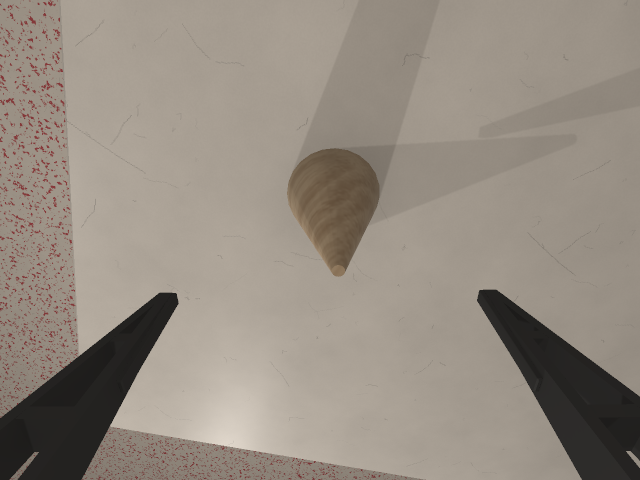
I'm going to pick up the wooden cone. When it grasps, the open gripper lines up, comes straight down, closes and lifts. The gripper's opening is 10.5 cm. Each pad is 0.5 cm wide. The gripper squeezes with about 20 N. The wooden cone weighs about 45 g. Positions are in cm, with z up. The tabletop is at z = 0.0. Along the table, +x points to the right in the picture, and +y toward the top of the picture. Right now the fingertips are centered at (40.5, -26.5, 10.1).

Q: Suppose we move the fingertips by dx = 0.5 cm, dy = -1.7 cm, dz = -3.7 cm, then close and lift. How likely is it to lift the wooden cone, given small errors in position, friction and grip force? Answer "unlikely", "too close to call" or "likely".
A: unlikely

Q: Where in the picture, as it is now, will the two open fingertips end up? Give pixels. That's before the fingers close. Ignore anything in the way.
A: (223, 281) and (451, 279)

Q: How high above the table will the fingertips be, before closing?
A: 6.5 cm

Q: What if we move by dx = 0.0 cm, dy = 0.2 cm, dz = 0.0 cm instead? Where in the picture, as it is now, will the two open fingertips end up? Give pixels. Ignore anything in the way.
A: (176, 292) and (478, 289)
